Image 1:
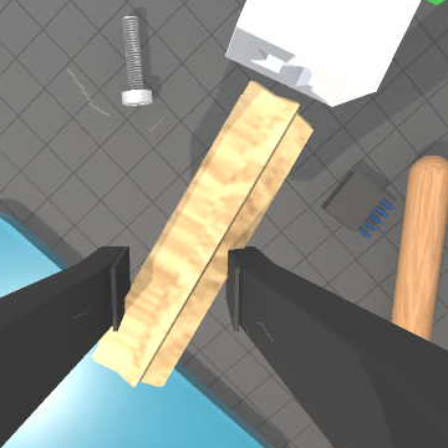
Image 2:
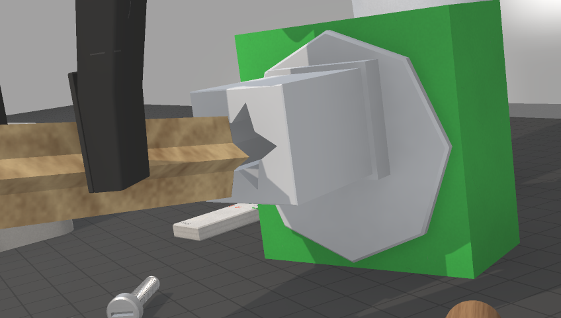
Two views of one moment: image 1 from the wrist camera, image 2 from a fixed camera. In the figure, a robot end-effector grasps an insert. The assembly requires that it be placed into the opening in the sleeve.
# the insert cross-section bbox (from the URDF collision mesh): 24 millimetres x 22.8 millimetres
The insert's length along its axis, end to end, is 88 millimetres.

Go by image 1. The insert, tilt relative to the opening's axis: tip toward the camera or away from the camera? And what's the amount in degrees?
away, 8 degrees
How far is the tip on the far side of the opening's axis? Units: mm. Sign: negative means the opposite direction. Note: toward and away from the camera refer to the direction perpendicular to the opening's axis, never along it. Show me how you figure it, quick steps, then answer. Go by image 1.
Image 1: tip at (277, 104), opening at (291, 72)
Image 2: tip at (223, 156), opening at (240, 146)
Let g be the gap along the axis, d the offset away from image 1's camera, and s the offset to the right in image 1
s ≈ 0.2 mm
In image 1 it looks 8.9 mm out along the axis: 0.98 g + 0.22 d = 8.9
In image 2 it looks 1.3 mm across the axis (down is positive): 1.0 d + 0.08 s = 1.3
Solving: g = 8.8 mm, d = 1.3 mm
Answer: +1.3
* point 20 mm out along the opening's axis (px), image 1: (260, 140)
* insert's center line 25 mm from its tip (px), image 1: (233, 181)
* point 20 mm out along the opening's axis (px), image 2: (196, 160)
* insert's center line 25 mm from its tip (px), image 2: (154, 162)
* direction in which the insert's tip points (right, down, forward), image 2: [0.71, -0.07, 0.70]
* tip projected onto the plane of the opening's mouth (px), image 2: (242, 150)
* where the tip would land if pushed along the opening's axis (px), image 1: (291, 73)
